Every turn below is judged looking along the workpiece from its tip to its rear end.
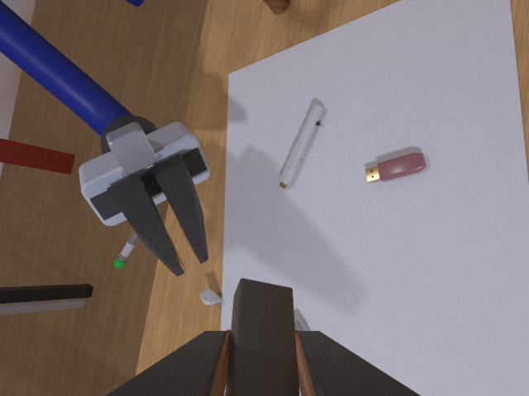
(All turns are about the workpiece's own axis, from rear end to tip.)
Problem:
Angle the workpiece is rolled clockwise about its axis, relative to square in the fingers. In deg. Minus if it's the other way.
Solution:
-16
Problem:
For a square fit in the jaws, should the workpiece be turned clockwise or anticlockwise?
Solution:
clockwise
